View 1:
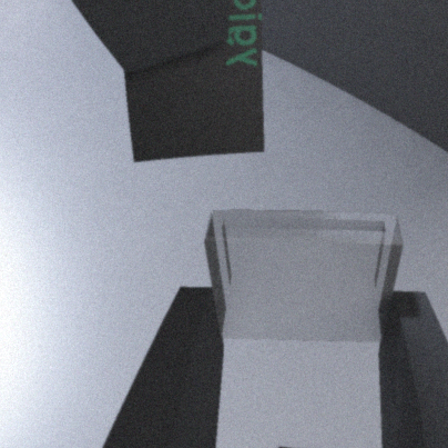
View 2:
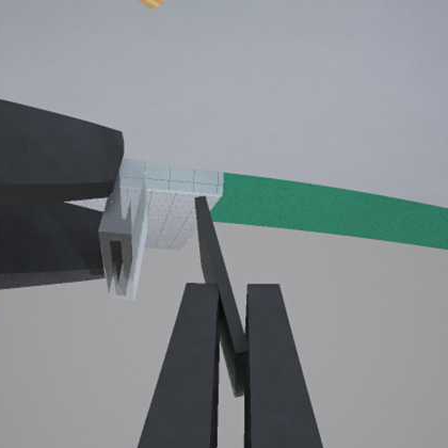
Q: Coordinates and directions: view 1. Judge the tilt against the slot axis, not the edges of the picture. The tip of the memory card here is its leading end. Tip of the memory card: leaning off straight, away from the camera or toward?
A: Toward
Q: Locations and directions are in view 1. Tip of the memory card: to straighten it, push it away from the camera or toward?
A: Away
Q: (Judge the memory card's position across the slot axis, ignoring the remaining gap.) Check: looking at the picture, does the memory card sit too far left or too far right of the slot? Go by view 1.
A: Too far left
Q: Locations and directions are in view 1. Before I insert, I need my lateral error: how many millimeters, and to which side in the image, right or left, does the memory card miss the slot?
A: 16.4 mm, left
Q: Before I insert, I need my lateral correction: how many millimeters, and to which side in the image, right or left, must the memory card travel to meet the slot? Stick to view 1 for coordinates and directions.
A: 16.4 mm, right
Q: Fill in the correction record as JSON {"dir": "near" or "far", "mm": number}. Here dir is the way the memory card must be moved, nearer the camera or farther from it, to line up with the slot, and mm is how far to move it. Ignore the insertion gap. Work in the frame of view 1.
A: {"dir": "near", "mm": 21.6}
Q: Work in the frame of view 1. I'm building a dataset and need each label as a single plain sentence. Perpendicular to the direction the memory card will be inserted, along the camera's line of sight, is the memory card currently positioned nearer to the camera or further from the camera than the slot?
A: It is positioned further from the camera.
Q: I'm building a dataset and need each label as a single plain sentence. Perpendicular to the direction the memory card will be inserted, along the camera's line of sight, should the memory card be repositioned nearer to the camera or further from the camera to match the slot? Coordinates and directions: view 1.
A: It should be repositioned nearer to the camera.
